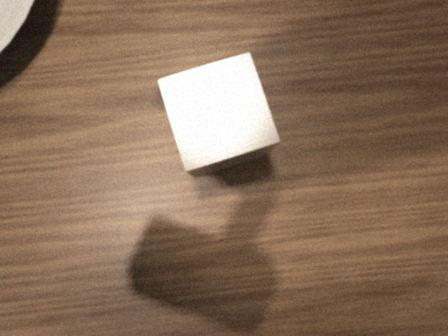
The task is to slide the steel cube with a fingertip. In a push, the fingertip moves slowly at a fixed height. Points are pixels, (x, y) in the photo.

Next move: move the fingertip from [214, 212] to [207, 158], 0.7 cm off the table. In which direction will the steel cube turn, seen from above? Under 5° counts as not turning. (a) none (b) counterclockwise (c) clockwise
c
